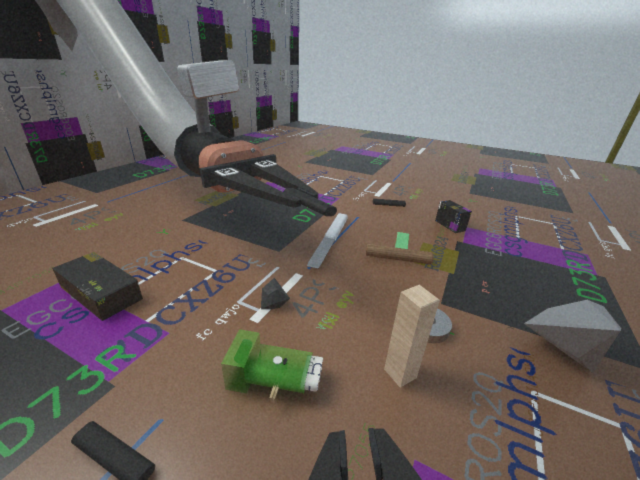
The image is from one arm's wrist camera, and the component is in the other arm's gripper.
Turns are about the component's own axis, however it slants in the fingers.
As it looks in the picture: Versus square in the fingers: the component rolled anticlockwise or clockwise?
clockwise
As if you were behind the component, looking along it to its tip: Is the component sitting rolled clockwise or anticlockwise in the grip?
anticlockwise
